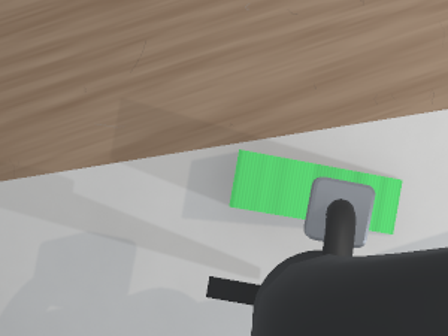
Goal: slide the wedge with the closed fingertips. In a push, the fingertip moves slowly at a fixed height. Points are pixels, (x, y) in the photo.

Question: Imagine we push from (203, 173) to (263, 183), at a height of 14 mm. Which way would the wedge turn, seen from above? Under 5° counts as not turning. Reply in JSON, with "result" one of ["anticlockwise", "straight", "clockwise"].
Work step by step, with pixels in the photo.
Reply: In the photo, it goes mostly right.
The center of mass is at (293, 188).
The push's line passes through the center of mass.
Pushing right, through the center of mass, slides it with almost no turn.
Answer: {"result": "straight"}
